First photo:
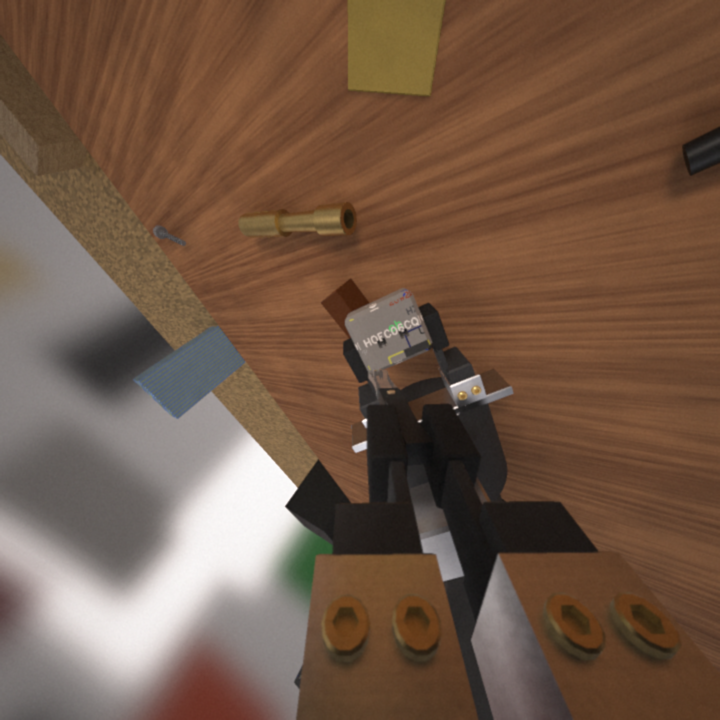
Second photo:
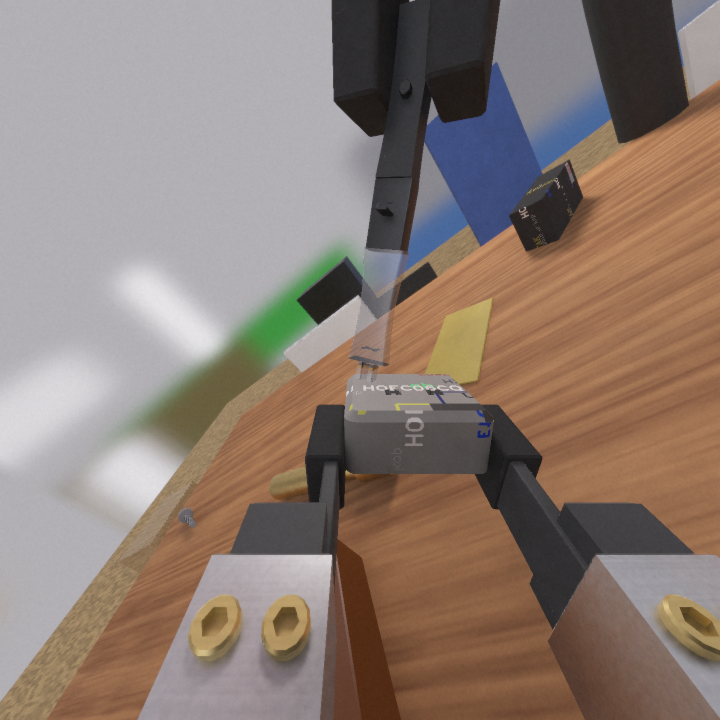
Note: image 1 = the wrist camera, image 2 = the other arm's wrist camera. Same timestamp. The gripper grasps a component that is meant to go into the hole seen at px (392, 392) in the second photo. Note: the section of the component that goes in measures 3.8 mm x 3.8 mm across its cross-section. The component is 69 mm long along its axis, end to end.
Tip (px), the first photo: x=376, y=371
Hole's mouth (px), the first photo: x=382, y=343
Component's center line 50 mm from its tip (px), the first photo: x=401, y=419
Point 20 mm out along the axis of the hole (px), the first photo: x=384, y=355
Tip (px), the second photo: x=366, y=379
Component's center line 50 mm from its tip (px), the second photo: x=404, y=138
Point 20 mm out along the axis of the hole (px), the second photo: x=395, y=321
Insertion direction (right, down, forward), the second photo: [0.00, 0.97, 0.24]
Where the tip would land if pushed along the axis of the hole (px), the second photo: x=365, y=407
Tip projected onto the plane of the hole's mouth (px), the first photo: x=376, y=366

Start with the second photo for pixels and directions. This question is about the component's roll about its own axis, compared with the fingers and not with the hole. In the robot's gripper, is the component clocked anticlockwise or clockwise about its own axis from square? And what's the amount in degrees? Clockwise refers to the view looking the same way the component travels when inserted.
Hard to tell from this view: somewhere between 17° clockwise and 13° anticlockwise. A closer look or another angle would help.

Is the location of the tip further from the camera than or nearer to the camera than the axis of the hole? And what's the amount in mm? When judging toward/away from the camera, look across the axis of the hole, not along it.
Nearer, 11.0 mm

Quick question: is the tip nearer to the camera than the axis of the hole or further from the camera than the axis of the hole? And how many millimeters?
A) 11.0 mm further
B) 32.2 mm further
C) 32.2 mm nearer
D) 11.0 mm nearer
D

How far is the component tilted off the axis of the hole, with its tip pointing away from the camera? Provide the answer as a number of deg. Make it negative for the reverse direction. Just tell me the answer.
-1

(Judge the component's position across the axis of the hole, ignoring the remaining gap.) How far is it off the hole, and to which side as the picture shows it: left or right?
7.0 mm to the left

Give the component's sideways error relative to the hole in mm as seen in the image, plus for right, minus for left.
-7.0 mm

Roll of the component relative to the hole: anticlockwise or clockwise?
Clockwise

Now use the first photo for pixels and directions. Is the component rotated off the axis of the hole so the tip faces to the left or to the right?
Left

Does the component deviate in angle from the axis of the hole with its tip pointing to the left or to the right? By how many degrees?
Left, 8°
